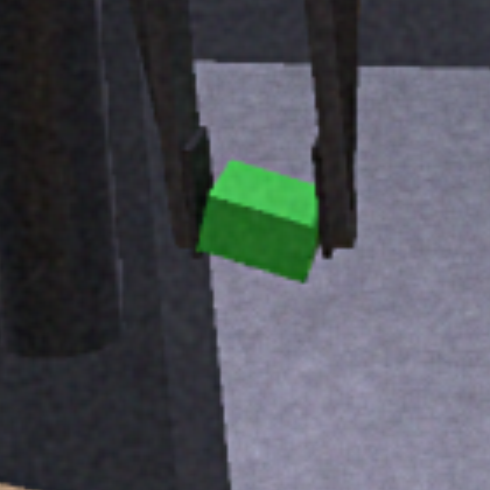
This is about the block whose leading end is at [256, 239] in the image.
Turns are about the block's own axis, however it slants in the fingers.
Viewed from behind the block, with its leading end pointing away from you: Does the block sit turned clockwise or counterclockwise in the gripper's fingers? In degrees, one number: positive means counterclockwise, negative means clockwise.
+18
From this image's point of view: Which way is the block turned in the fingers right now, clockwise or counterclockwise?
clockwise
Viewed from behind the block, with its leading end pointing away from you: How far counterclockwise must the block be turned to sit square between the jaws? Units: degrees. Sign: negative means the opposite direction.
-18
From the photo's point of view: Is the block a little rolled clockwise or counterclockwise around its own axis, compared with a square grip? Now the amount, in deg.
clockwise, 18°
